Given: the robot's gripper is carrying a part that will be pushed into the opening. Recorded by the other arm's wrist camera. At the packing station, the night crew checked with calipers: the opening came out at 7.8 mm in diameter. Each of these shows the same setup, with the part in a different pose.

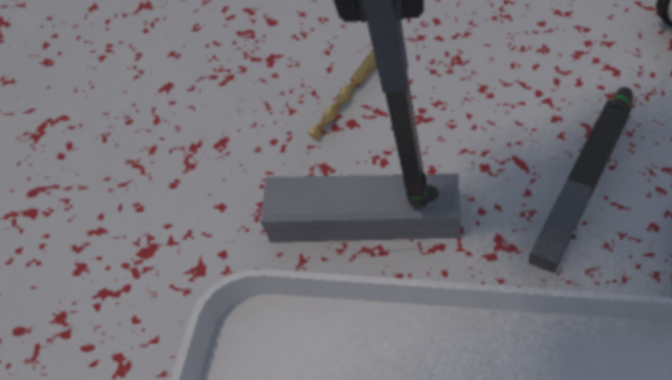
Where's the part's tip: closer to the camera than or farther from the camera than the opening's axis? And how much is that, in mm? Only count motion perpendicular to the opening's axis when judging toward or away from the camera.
Closer, 5 mm
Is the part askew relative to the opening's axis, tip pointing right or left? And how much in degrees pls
Right, 2.1 degrees
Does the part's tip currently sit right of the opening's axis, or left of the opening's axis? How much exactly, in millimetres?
Left, 3 mm

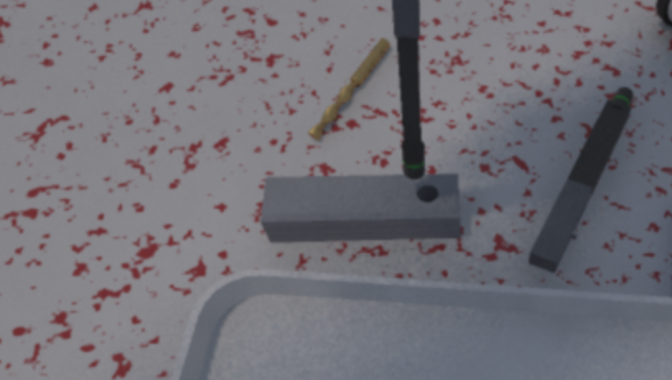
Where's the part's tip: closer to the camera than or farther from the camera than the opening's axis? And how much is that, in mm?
Farther, 1 mm
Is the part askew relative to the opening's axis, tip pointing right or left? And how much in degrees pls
Left, 3.1 degrees
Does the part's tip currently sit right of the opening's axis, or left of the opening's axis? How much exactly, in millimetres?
Left, 4 mm

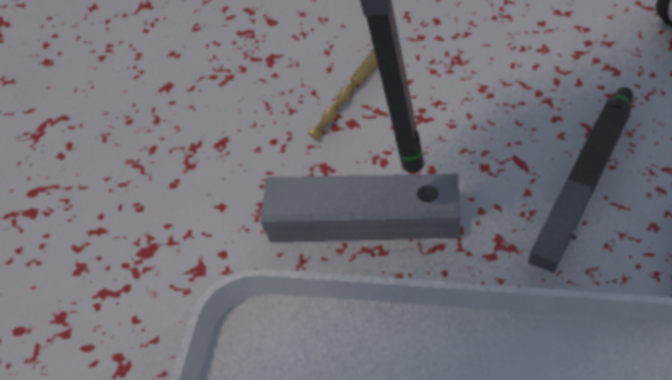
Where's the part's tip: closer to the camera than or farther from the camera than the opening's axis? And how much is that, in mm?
Closer, 3 mm
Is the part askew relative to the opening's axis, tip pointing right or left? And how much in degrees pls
Right, 3.8 degrees
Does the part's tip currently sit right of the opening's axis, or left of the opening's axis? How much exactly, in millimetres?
Left, 4 mm
